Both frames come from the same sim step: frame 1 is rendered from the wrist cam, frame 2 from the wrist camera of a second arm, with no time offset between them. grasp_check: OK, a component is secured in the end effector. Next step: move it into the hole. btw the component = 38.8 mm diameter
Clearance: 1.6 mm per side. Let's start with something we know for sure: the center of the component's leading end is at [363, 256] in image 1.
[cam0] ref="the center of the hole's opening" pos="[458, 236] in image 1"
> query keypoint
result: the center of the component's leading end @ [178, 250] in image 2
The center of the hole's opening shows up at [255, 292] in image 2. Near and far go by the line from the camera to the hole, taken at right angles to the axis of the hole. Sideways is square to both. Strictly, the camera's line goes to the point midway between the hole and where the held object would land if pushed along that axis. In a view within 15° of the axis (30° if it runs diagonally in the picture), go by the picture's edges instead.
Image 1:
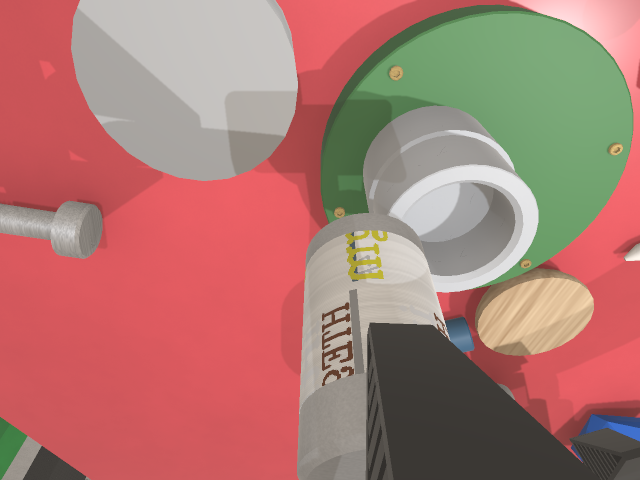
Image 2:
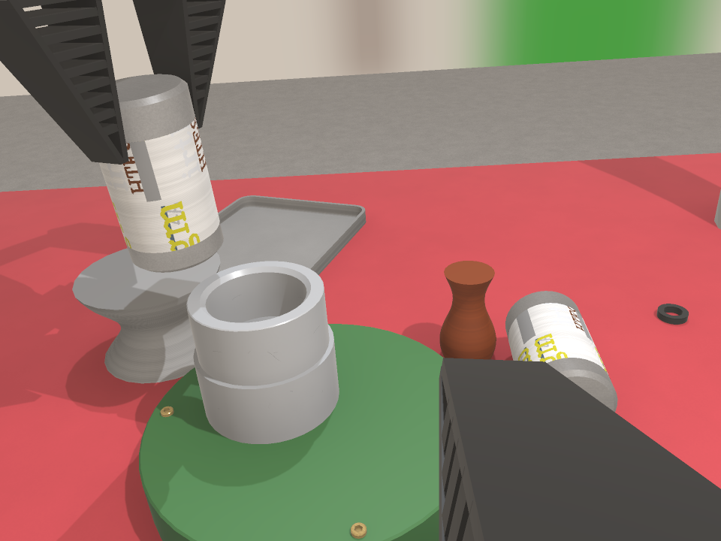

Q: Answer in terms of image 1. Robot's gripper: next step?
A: Swing the component's tail end 4° nearer to the camera, pivoting on its leading end. Move the component 0.0329 m to the right and 0.0144 m further from the camera. Then guide it straight in.
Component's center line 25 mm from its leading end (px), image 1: [370, 314]
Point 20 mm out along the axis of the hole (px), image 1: [474, 271]
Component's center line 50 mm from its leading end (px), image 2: [147, 138]
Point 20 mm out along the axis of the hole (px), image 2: [248, 249]
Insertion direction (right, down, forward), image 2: [0.06, 0.88, 0.47]
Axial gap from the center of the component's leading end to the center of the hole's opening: 0.0144 m
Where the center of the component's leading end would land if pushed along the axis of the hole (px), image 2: [185, 279]
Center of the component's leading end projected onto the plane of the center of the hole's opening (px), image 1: [360, 231]
